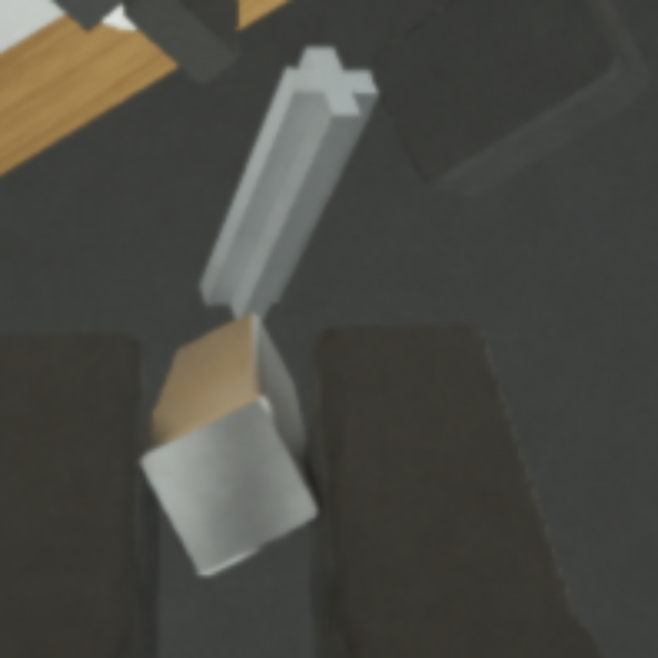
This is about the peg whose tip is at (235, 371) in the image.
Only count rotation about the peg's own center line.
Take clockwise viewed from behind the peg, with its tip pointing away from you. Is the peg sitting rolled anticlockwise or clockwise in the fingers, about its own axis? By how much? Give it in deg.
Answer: anticlockwise, 26°
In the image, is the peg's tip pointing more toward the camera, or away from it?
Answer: away
